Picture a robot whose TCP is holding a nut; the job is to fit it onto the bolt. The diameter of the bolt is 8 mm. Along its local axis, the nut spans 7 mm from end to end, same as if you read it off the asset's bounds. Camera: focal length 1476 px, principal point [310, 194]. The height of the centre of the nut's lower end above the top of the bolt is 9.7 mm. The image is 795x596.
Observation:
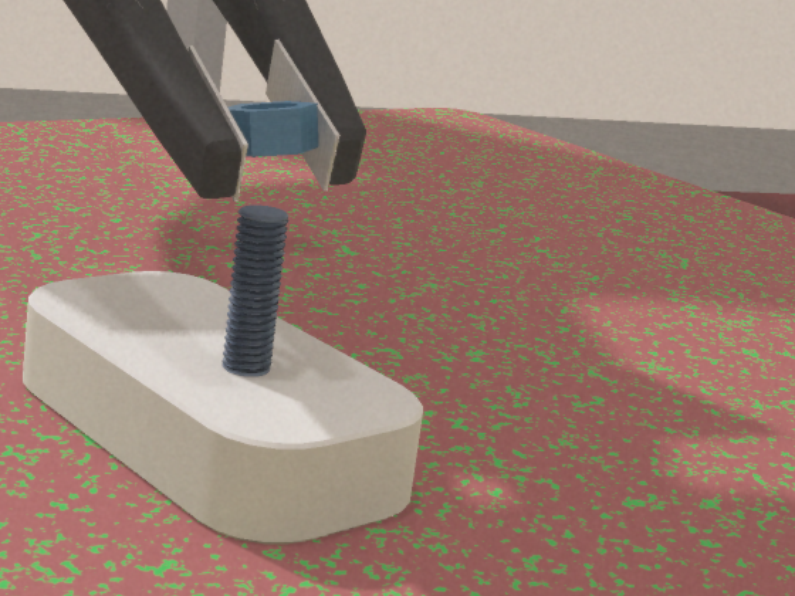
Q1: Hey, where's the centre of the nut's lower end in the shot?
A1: [271, 150]

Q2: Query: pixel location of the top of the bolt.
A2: [263, 211]

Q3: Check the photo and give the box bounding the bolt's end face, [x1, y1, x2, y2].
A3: [238, 204, 288, 219]

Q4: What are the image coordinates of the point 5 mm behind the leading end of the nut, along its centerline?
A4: [269, 117]

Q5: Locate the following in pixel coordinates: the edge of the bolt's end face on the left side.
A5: [238, 208]

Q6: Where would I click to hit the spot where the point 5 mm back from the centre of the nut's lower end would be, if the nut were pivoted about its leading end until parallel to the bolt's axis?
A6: [275, 118]

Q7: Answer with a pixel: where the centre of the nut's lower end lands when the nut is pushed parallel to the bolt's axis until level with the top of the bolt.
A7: [264, 211]

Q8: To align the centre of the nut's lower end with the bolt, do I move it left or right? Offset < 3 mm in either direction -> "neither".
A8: neither

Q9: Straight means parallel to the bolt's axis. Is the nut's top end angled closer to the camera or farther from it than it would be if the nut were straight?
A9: It's angled farther from the camera.

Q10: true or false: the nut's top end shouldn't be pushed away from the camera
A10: true

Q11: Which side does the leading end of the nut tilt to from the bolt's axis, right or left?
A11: right

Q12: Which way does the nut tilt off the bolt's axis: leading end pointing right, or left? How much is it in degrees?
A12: 9° right
